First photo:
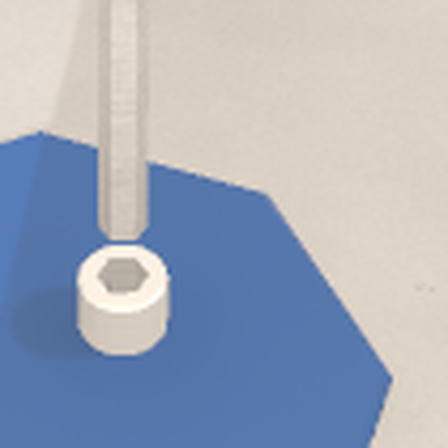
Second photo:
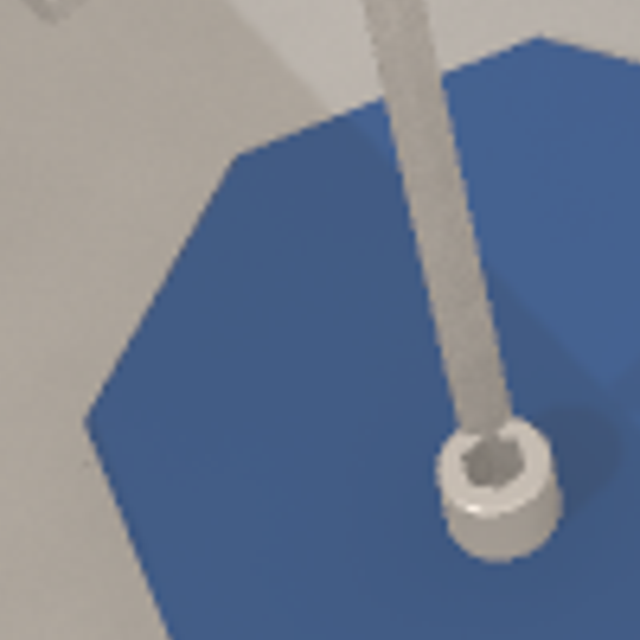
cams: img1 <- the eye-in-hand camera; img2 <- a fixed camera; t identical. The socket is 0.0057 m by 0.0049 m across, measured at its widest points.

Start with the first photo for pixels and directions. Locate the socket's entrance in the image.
(122,275)
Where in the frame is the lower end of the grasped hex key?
(123,228)
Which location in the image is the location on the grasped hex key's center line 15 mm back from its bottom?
(123,122)
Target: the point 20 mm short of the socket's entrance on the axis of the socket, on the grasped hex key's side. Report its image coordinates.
(121,137)
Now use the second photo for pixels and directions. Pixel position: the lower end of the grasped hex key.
(484,415)
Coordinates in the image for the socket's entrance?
(493,461)
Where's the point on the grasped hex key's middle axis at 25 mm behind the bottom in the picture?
(444,233)
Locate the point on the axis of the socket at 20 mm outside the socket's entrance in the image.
(463,319)
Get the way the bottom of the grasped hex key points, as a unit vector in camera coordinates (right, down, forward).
[0.07, 0.74, 0.66]
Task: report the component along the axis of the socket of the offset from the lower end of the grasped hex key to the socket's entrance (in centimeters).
0.7
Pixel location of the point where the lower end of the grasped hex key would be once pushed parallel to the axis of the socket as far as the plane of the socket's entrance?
(494,463)
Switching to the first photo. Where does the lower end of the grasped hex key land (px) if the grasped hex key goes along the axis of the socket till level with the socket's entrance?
(123,274)
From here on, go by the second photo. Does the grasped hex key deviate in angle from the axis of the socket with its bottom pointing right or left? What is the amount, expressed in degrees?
0°
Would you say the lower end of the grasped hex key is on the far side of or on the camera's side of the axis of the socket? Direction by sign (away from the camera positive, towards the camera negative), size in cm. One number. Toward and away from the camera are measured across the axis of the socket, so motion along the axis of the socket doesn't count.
0.0
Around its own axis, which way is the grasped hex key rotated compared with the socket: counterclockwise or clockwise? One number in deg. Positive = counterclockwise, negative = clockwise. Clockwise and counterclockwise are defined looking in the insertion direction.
0
